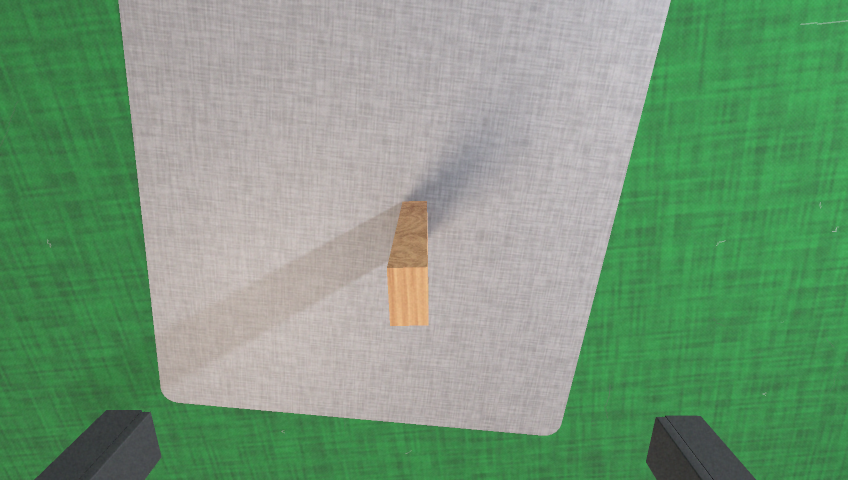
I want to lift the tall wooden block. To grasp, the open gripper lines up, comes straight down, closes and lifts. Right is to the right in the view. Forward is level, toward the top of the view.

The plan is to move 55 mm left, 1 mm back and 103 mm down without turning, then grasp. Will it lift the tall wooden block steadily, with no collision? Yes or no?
No

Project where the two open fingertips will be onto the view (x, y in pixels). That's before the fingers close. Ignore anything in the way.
(176, 252) and (397, 254)

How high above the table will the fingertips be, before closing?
45 mm

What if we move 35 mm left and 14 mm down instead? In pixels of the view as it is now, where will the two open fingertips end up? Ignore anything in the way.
(37, 386) and (459, 391)

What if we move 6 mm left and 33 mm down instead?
(209, 341) and (564, 344)
